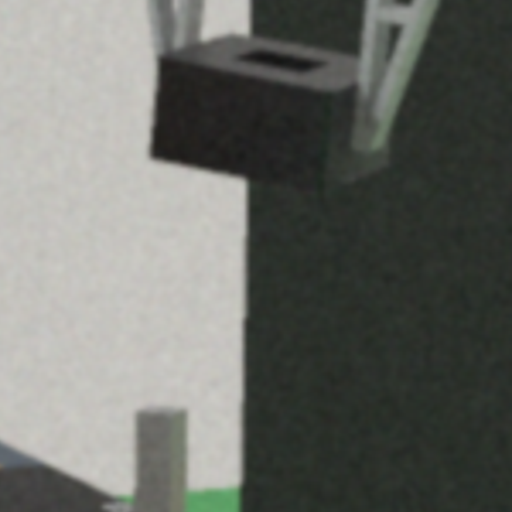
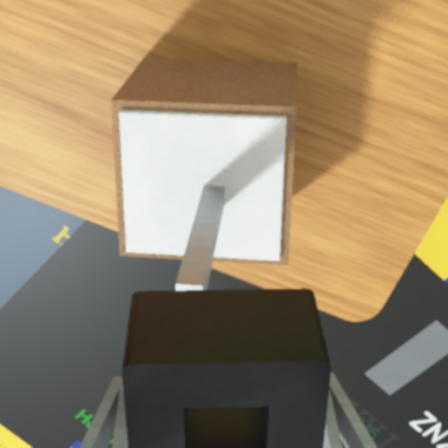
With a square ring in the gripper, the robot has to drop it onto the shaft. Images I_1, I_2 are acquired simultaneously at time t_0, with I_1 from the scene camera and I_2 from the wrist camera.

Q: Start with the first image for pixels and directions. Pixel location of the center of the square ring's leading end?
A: (269, 162)
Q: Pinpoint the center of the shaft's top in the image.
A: (161, 409)
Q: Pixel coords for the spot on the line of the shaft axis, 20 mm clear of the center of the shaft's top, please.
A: (163, 313)
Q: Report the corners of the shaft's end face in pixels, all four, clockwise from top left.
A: (135, 410), (152, 404), (188, 408), (171, 414)
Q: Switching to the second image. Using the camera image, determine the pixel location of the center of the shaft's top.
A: (189, 296)
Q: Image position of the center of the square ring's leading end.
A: (222, 358)
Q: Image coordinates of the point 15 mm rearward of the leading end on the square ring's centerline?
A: (225, 410)
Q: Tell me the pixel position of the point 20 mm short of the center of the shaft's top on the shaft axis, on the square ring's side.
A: (178, 337)
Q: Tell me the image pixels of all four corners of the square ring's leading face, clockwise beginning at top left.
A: (130, 290), (315, 287), (304, 418), (140, 421)
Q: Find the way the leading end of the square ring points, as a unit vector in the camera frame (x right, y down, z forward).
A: [-0.02, -0.48, 0.88]
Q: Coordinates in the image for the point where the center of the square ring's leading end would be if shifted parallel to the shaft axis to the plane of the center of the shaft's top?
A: (239, 244)
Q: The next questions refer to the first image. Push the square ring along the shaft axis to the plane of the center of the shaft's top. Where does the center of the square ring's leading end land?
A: (264, 402)
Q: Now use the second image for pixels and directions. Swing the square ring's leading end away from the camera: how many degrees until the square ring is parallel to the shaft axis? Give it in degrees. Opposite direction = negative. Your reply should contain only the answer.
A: 4
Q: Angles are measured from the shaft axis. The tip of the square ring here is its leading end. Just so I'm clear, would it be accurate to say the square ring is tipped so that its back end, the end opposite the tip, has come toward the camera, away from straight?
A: No
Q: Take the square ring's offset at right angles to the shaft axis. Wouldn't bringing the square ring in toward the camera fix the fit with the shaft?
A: No
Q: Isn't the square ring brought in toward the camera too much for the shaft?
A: Yes
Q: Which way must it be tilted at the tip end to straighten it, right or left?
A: right
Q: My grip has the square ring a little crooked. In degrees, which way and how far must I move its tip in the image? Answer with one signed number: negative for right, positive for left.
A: -8°
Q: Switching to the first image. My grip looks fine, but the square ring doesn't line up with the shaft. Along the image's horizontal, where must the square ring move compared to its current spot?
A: To the left of it.
